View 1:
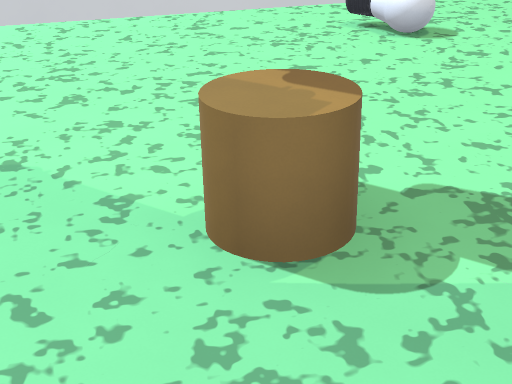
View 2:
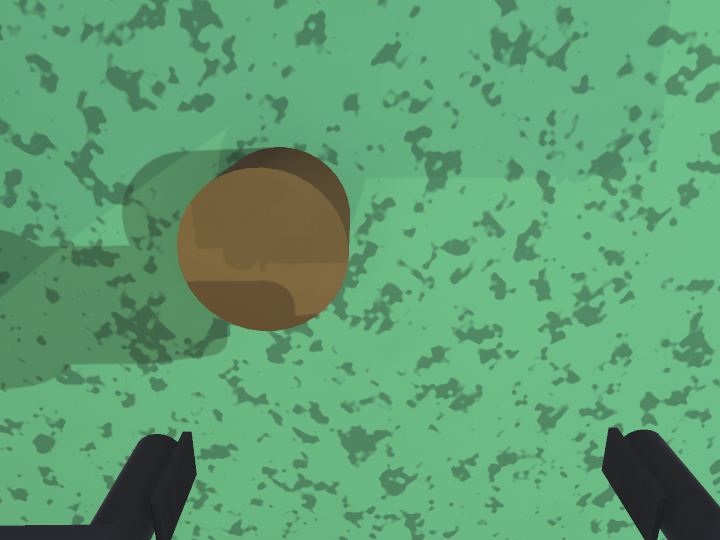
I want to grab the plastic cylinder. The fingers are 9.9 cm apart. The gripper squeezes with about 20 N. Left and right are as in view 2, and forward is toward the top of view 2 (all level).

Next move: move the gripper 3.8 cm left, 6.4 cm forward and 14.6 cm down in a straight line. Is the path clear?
No.
